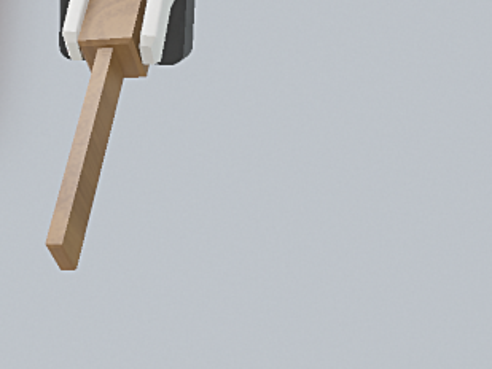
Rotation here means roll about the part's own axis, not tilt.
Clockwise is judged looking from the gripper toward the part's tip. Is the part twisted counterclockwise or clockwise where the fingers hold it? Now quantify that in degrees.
9° clockwise

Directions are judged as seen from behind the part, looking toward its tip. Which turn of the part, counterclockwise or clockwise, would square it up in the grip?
Counterclockwise
